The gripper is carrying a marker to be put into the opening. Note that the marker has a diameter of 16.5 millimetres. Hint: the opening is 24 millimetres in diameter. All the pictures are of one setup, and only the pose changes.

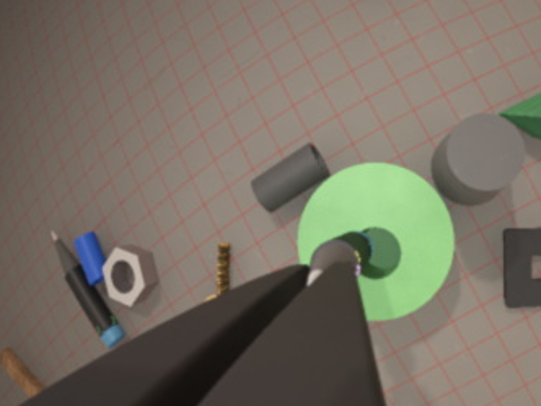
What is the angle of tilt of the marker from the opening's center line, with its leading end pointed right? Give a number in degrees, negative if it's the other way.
-3

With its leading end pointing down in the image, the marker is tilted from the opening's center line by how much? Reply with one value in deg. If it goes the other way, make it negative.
0

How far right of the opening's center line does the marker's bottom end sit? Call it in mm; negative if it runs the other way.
-8.5

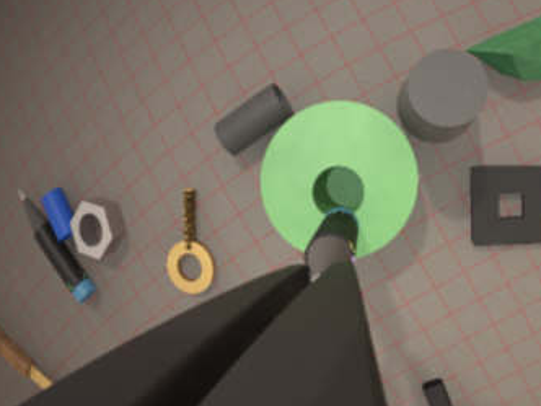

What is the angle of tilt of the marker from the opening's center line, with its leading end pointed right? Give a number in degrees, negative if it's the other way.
-5

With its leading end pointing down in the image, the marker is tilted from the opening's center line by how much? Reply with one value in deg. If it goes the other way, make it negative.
0

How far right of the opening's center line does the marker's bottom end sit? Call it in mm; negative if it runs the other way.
1.0

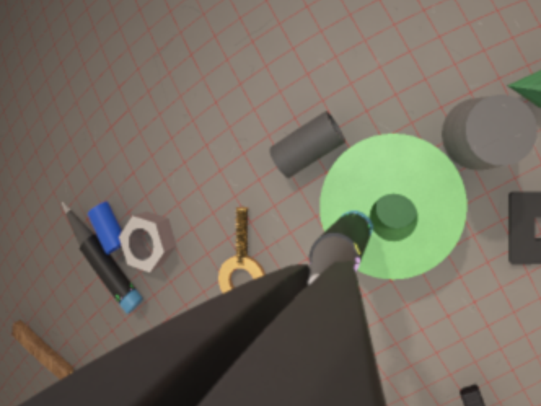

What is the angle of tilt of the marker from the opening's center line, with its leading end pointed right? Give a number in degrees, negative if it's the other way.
-2

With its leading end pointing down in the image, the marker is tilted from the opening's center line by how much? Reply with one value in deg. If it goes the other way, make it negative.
1

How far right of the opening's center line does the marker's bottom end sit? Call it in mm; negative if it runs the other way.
-16.5

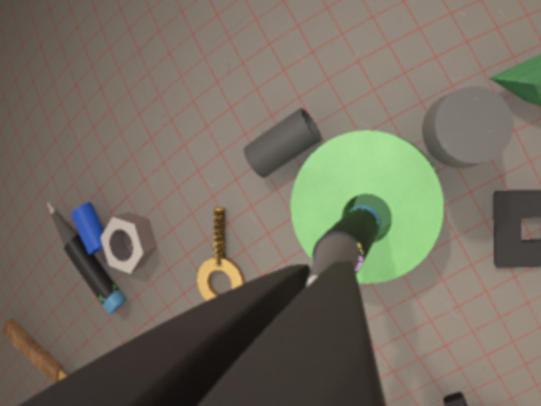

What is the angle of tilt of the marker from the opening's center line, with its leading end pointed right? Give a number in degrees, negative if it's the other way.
0

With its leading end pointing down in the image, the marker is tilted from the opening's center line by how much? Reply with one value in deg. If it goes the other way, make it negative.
0

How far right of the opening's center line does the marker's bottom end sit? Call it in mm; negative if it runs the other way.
0.0

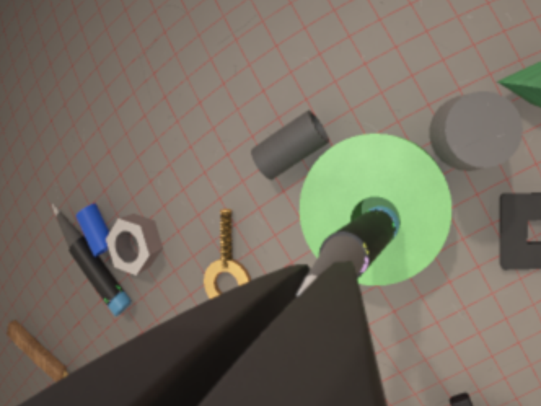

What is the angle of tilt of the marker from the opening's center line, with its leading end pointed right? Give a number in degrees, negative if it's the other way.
6

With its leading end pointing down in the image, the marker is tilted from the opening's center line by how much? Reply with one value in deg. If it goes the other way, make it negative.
1

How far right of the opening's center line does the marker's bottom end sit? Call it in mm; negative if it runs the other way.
4.1

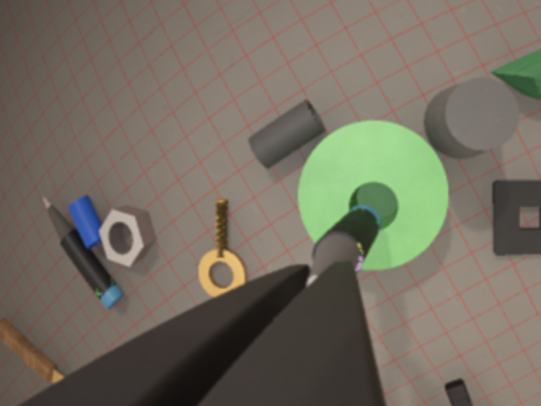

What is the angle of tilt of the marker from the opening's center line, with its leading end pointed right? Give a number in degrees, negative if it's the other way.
3

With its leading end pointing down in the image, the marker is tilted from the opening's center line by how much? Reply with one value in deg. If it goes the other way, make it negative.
0

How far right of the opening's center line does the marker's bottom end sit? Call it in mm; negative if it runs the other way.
-3.5

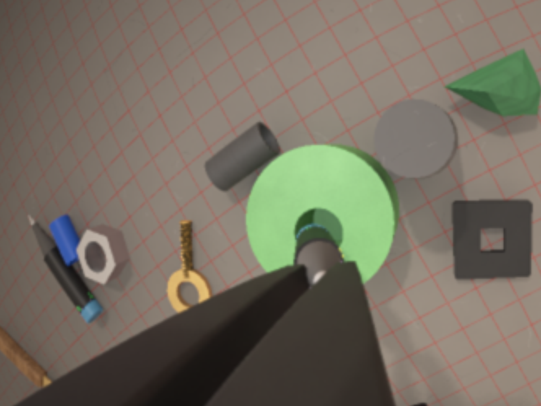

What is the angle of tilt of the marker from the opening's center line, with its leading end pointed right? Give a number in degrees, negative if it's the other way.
-16

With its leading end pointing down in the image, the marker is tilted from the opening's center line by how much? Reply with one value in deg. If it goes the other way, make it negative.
5

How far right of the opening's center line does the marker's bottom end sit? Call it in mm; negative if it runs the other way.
0.3

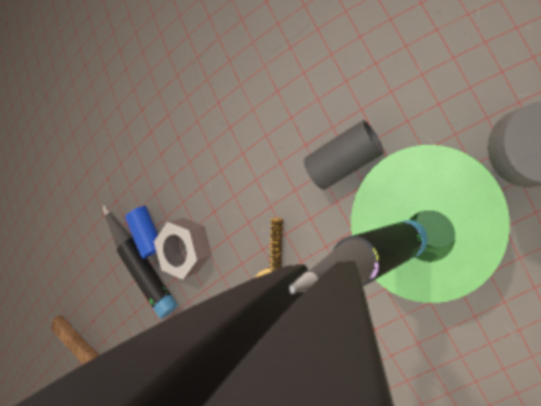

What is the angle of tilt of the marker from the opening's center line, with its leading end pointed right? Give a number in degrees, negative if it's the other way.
8

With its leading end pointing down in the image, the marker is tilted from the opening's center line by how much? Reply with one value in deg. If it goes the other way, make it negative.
3

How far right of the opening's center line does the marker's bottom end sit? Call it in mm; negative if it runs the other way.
-7.6
